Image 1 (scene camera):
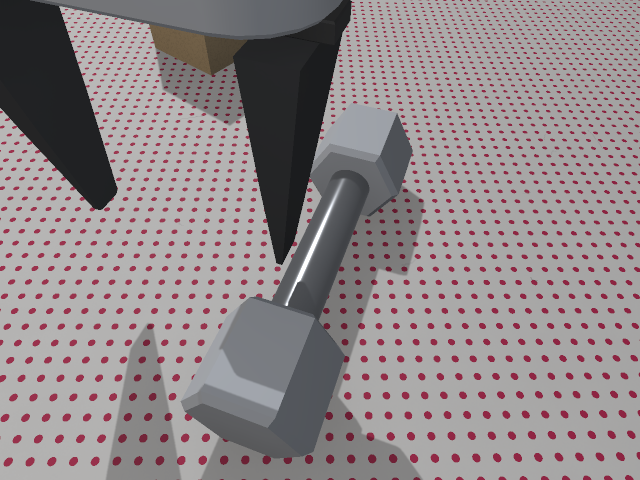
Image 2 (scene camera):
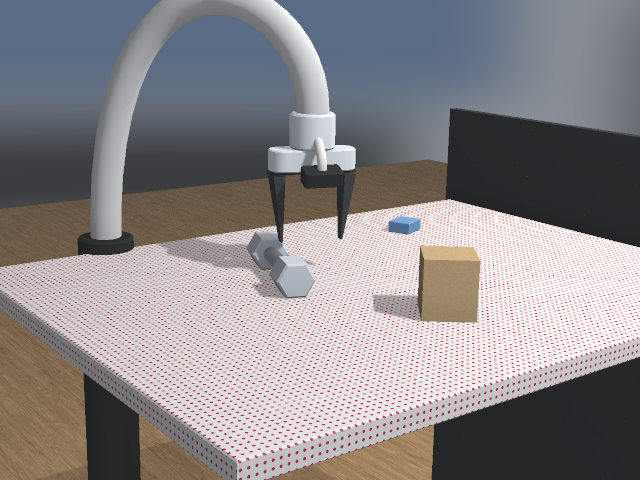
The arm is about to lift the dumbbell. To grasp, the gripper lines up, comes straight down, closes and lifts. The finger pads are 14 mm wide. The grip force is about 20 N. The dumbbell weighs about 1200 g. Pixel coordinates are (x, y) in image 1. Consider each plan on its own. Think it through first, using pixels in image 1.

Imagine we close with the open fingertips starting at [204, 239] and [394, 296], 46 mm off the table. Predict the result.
Way in: clear.
Between the pads: nothing. They close 9 mm short of it.
Answer: The fingers miss it, and close on air.

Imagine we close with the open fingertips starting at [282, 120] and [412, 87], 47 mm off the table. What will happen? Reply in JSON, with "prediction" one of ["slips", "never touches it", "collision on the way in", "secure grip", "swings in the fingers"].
Way in: clear.
The fingers overlap it by 3 mm from their tips.
They meet a corner or a slope.
That's too steep for friction to hold.
Answer: {"prediction": "slips"}
